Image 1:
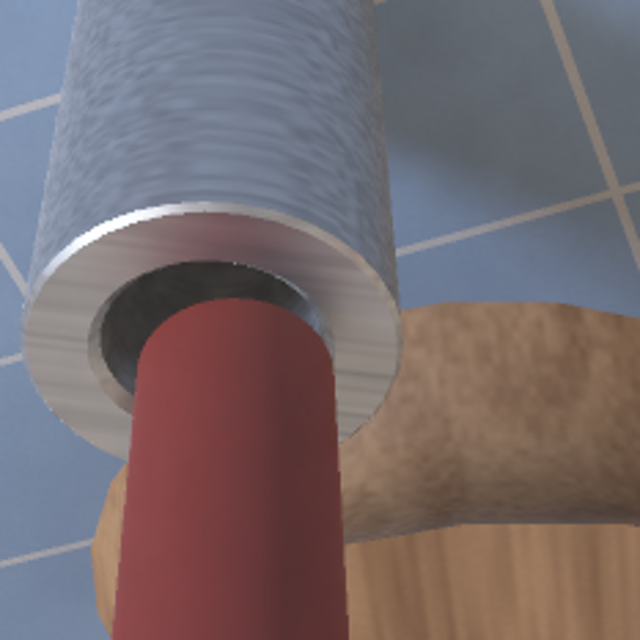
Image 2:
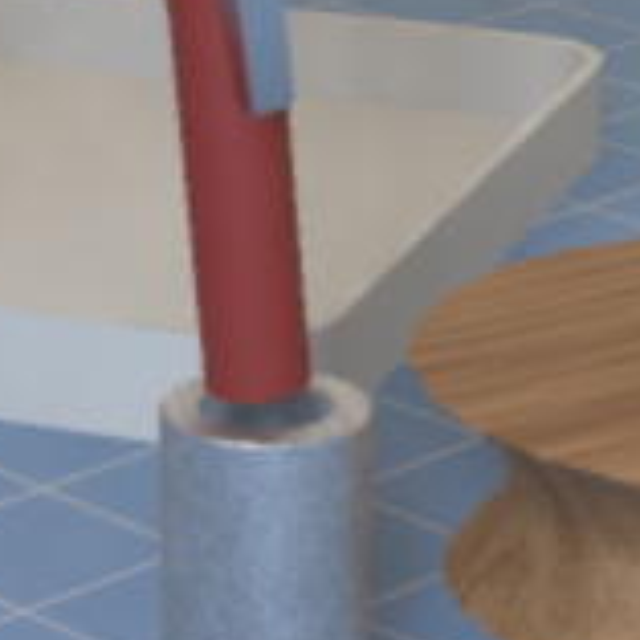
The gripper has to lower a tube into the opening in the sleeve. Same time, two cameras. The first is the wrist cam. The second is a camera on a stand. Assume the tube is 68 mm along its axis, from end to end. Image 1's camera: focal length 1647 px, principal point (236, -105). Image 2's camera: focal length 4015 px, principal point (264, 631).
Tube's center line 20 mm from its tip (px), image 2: (242, 212)
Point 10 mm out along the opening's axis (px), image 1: (205, 486)
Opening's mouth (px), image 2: (266, 405)
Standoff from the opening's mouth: 2.3 mm
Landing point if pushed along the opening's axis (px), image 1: (236, 348)
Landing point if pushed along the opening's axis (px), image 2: (257, 400)
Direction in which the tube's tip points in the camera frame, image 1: [0.01, -0.44, 0.90]
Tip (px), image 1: (235, 376)
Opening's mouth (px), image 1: (211, 352)
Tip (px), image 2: (257, 381)
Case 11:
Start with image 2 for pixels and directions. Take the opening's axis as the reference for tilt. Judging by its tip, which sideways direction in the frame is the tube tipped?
Right
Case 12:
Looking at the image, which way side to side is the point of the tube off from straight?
Right
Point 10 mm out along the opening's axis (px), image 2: (267, 320)
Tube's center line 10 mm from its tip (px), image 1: (233, 503)
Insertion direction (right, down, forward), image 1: [0.02, -0.52, 0.85]
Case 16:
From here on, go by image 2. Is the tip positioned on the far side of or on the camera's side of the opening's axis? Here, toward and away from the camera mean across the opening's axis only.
Far side
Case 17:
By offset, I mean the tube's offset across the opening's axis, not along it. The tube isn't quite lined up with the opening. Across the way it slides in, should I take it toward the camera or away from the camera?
toward
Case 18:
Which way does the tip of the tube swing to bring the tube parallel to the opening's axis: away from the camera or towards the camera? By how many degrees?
2 degrees towards
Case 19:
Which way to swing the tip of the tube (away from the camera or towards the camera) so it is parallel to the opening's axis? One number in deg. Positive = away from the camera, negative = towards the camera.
-2
